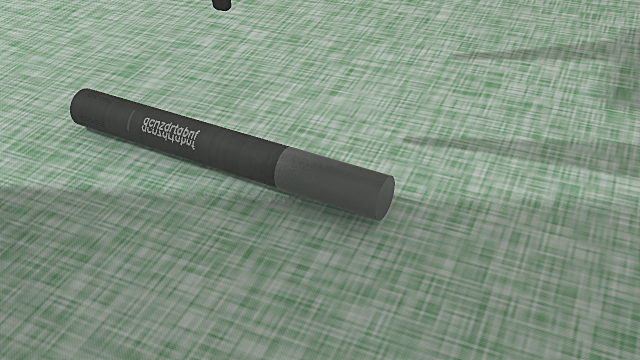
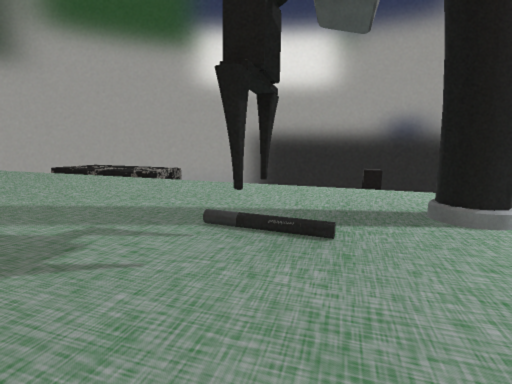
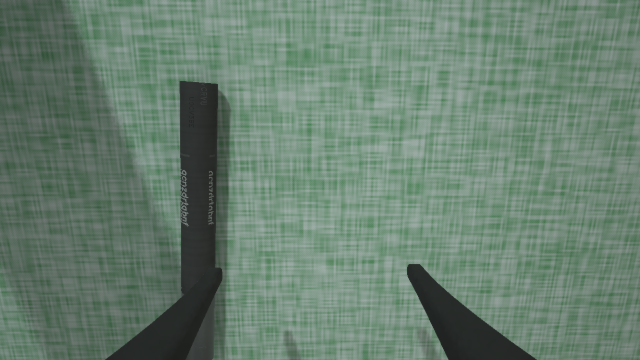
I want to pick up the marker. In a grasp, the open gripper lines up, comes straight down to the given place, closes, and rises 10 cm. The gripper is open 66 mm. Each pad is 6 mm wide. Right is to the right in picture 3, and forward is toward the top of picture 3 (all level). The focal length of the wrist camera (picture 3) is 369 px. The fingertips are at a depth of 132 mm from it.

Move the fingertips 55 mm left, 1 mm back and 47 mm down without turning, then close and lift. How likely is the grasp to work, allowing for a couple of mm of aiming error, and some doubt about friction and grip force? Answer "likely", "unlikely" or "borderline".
borderline
